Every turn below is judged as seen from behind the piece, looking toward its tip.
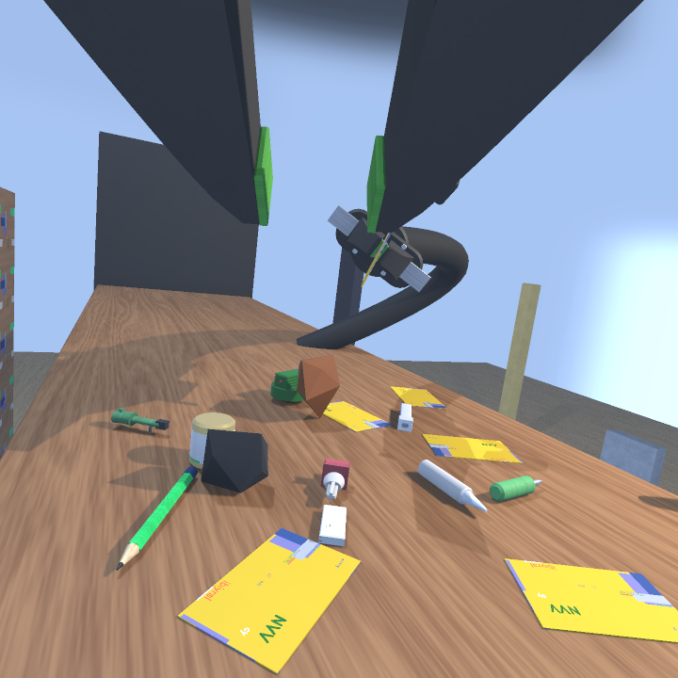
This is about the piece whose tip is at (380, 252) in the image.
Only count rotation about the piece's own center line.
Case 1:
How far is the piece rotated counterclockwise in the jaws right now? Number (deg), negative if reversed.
-9

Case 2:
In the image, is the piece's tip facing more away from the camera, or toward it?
toward

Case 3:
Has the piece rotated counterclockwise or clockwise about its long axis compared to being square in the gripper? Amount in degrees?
clockwise, 9°
